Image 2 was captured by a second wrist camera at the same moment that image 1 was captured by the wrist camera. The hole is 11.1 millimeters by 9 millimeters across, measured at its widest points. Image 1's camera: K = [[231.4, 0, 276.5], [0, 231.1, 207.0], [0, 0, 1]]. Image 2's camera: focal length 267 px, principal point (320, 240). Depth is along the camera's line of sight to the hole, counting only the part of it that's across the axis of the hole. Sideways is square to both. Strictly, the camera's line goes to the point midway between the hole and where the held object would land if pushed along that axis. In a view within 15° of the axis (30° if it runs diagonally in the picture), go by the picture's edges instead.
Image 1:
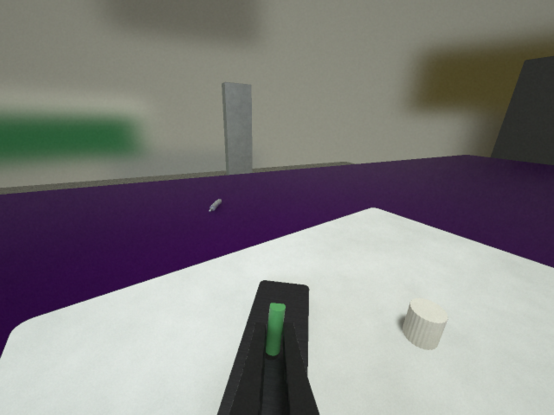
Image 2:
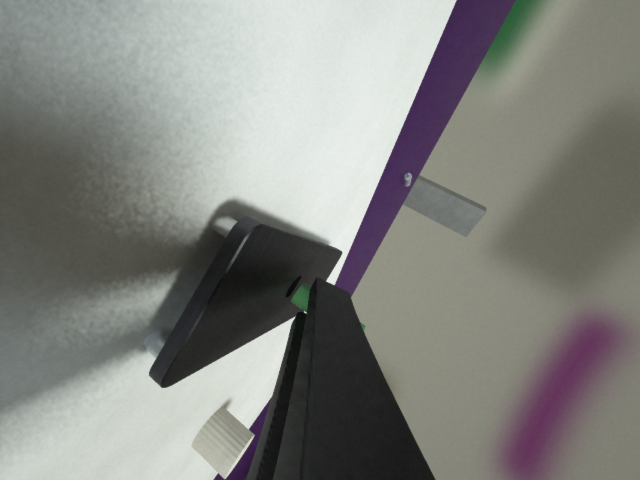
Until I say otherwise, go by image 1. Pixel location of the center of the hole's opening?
(270, 351)
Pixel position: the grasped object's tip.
(272, 349)
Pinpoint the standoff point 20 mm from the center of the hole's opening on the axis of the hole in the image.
(271, 329)
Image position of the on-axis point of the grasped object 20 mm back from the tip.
(275, 322)
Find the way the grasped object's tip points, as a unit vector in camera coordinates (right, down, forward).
[-0.11, 0.97, 0.21]
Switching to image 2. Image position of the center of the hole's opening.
(293, 286)
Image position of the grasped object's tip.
(297, 291)
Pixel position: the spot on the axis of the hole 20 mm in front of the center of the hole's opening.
(332, 313)
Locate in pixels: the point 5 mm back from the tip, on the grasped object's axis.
(306, 298)
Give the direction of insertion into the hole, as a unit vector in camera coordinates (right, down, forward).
[-0.83, -0.50, 0.25]
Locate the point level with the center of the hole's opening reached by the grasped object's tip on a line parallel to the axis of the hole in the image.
(292, 288)
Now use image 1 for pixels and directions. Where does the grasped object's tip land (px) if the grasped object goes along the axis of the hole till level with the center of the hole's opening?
(272, 352)
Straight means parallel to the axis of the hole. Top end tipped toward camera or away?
away
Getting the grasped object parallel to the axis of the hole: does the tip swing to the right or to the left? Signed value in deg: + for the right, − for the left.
4.5
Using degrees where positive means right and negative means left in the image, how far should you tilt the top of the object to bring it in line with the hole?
-4.5°
